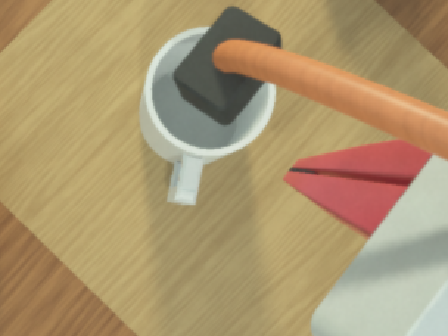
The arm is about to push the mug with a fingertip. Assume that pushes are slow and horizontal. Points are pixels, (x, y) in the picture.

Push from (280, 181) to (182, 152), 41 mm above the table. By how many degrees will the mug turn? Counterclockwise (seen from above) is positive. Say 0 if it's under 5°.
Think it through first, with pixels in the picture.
In the picture, it goes mostly left.
The center of mass is at (196, 114).
The push's line passes below the center of mass.
Pushing left, below the center of mass, turns it clockwise.
Answer: -24
